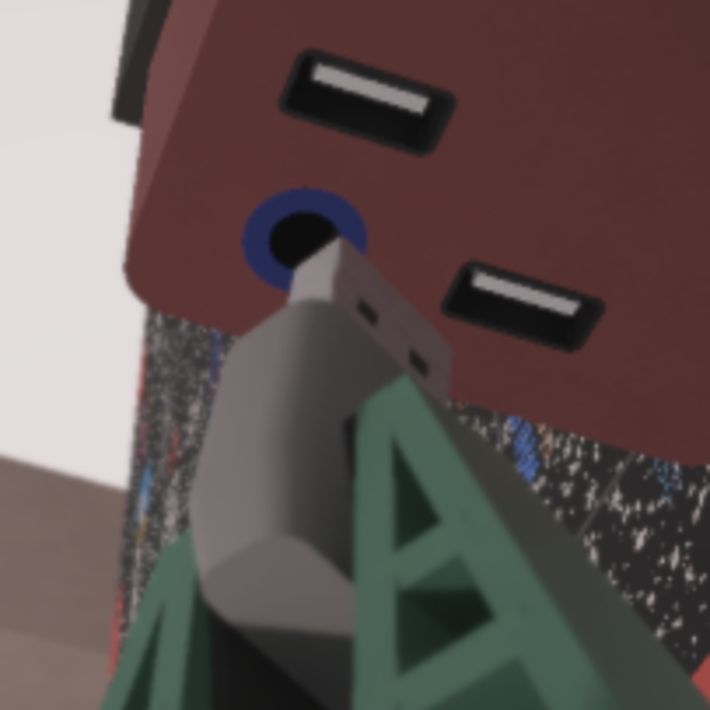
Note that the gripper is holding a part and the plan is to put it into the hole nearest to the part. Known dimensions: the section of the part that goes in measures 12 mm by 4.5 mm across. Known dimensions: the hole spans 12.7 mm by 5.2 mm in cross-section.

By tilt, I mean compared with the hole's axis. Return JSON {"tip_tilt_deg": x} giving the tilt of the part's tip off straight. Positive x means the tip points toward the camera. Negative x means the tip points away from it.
{"tip_tilt_deg": -3}

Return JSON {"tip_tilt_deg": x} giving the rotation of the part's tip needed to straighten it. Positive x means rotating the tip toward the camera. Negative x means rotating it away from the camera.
{"tip_tilt_deg": 3}

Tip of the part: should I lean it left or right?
Left.

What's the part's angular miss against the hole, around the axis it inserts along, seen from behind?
27 degrees clockwise
